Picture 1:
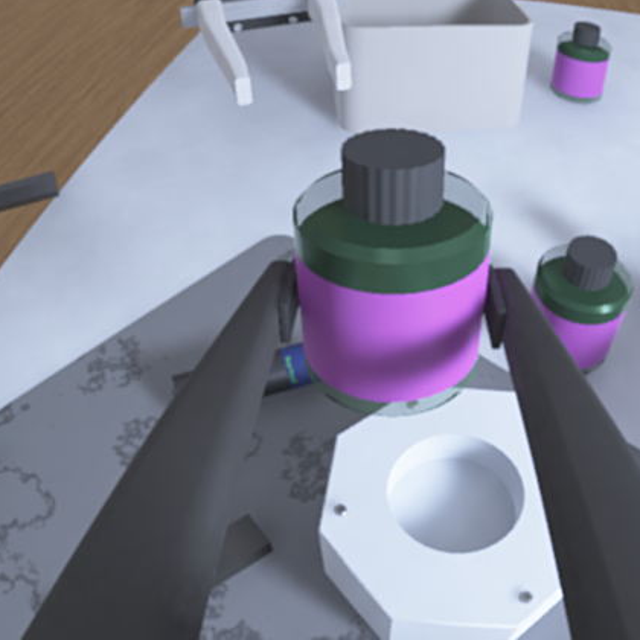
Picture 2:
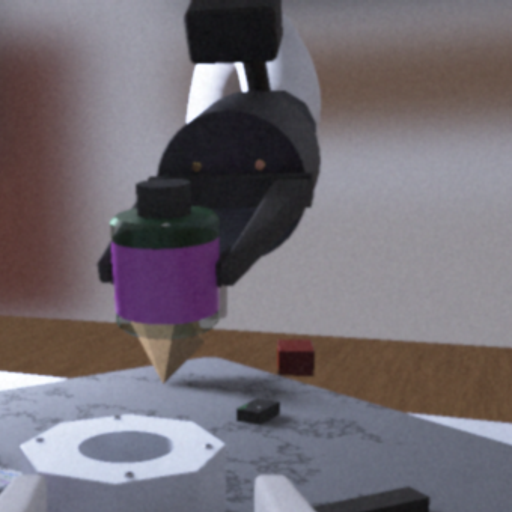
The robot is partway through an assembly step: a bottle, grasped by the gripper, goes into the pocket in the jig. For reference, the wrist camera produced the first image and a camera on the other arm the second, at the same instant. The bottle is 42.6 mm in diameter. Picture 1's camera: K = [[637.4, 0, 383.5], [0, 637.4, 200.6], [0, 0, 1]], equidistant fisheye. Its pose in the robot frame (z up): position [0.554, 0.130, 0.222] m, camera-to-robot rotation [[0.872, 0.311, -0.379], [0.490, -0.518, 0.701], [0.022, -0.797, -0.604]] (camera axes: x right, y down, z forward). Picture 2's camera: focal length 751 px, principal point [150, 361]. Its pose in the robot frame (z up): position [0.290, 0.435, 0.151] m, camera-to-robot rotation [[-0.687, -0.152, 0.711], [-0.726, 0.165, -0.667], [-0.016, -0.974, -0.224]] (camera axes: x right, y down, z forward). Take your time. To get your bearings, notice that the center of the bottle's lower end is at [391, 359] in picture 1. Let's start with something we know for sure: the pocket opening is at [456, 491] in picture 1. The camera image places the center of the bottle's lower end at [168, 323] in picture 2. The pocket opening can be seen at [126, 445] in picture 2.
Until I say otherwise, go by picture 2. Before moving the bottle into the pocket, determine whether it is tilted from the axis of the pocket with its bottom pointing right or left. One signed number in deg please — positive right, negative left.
2

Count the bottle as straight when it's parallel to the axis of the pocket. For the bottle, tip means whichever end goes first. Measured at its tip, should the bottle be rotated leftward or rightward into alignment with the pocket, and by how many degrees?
Leftward, 2°

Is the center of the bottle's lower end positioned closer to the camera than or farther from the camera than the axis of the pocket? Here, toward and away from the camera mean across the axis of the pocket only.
Closer

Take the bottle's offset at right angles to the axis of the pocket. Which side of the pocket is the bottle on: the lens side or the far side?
the lens side

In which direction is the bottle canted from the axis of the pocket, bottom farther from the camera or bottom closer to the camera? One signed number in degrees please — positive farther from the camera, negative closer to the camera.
9

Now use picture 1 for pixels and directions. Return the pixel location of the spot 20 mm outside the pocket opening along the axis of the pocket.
[464, 460]

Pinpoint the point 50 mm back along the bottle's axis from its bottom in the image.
[393, 179]

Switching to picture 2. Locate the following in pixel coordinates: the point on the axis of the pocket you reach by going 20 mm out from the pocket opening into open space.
[125, 403]

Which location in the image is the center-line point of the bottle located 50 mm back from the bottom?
[163, 201]

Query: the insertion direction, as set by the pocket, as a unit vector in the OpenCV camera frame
[0.02, 0.97, 0.22]

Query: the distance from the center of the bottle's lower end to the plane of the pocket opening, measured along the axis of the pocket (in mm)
58.1 mm

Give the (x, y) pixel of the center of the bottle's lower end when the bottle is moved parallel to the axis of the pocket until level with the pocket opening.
[169, 456]

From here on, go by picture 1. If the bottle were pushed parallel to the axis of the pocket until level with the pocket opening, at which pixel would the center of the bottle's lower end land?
[385, 470]

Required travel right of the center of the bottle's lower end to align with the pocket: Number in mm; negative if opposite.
23.3

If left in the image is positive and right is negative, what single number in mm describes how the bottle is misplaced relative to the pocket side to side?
+23.3 mm
